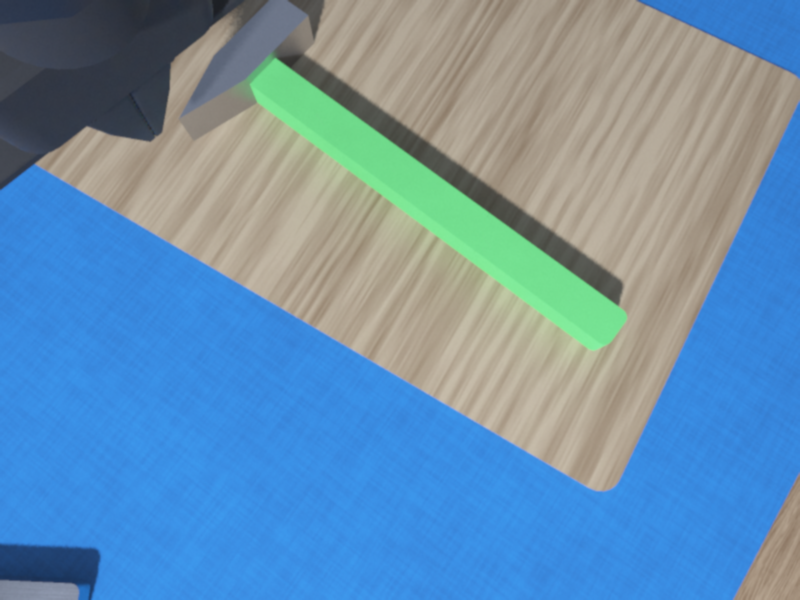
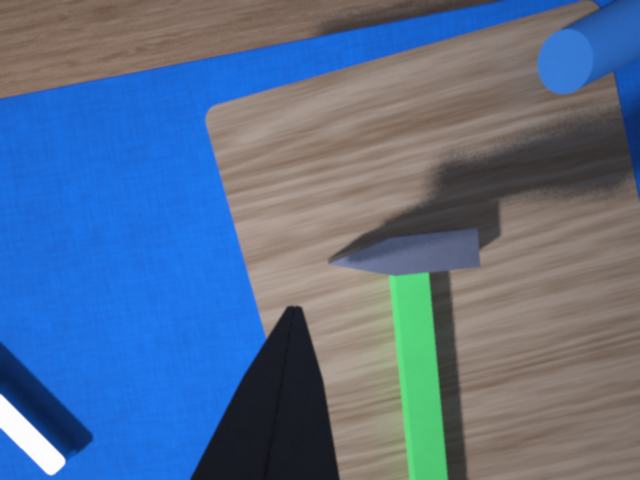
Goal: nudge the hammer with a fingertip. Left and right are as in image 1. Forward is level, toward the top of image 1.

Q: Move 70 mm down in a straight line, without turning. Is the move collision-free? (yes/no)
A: no
